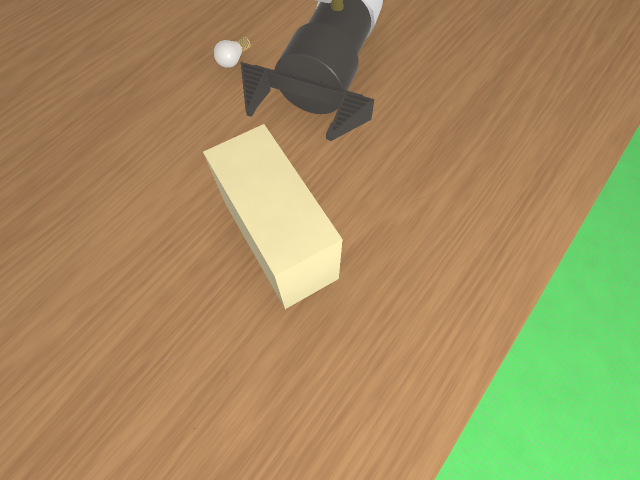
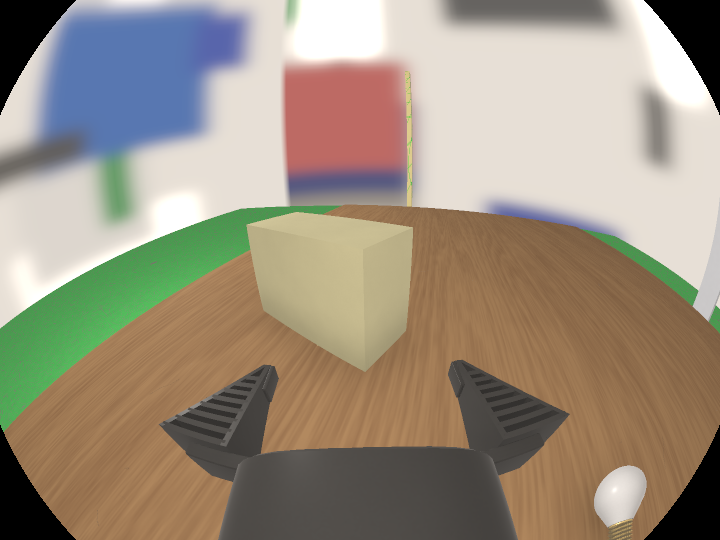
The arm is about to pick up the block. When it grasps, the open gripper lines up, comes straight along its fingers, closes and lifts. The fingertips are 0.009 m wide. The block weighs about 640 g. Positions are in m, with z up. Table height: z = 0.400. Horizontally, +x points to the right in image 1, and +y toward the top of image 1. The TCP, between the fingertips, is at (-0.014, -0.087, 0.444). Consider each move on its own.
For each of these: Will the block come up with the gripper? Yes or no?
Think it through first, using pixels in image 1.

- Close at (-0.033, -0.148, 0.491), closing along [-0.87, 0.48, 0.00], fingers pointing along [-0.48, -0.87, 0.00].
Open fingertips: (219, 126) and (301, 163)
Their height above the table: 0.091 m
Way in: clear.
The fingers overlap it by 0.021 m from their tips.
They meet a corner or a slope.
That's too steep for friction to hold.
Answer: No

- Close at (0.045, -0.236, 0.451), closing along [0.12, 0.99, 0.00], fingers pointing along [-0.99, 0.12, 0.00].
Open fingertips: (346, 302) and (354, 213)
Their height above the table: 0.051 m
Way in: clear.
Between the pads: nothing. They close 0.008 m short of it.
Answer: No
